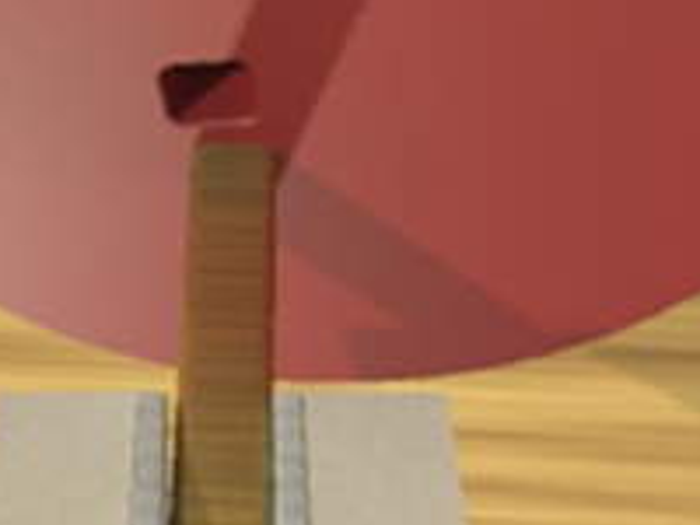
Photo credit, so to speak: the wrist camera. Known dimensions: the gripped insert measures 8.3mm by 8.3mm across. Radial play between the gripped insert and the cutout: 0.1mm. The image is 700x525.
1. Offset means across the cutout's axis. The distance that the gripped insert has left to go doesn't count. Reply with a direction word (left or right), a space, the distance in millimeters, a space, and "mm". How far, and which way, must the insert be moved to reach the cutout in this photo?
left 3 mm

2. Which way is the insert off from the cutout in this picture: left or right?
right

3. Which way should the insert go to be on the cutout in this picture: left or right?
left

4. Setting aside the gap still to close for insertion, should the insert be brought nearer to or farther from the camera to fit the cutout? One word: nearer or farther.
nearer

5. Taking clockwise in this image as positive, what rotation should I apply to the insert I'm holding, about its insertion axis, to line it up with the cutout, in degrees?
-8°
